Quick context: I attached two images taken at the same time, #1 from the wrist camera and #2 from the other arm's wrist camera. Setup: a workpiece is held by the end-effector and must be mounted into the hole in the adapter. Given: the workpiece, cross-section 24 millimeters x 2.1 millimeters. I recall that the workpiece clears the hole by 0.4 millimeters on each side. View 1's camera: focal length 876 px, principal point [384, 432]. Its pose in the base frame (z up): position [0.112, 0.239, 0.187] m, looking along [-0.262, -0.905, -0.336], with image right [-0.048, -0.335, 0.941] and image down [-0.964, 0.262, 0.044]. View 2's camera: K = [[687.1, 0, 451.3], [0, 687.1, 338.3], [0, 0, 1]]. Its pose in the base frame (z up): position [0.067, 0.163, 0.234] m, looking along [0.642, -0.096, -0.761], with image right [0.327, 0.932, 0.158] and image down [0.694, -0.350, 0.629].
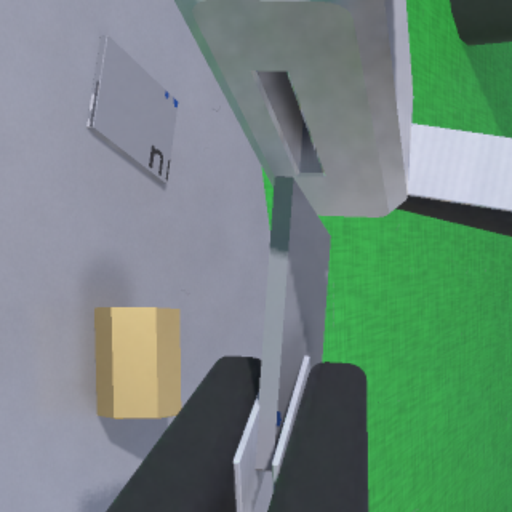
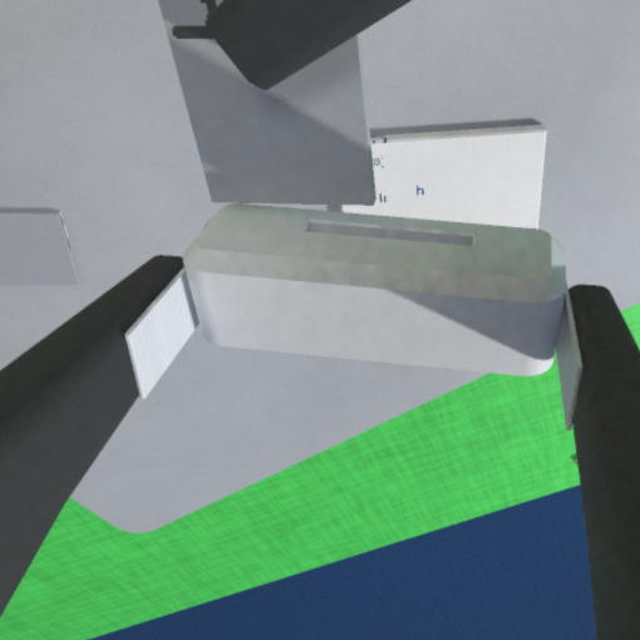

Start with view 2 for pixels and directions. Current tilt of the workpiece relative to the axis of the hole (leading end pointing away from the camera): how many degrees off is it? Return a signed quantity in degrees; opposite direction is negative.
-1
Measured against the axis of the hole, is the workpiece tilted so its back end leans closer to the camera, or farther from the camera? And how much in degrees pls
1° farther
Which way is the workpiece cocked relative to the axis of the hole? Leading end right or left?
right
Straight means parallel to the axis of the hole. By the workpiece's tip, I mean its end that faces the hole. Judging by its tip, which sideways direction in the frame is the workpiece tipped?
Right
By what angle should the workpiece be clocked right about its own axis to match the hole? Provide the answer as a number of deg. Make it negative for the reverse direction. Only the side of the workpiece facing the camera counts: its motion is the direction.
-2
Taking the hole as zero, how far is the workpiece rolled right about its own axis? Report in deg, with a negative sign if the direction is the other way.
2
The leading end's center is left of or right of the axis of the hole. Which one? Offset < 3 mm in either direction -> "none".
left
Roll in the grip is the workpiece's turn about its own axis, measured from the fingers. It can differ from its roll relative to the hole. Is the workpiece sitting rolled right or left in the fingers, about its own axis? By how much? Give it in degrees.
5° right
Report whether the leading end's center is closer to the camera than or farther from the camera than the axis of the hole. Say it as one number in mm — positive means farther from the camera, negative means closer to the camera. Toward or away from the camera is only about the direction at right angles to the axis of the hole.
4.4
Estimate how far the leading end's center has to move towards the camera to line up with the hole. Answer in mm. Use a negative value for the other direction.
4.4
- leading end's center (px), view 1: [305, 208]
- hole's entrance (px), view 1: [293, 131]
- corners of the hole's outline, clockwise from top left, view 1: [255, 72], [285, 73], [322, 176], [299, 175]
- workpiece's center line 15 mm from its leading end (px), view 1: [297, 330]
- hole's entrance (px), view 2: [389, 232]
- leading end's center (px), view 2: [294, 201]
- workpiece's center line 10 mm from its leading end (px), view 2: [282, 135]
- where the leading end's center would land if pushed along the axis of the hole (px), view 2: [296, 221]
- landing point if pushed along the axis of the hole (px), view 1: [307, 181]
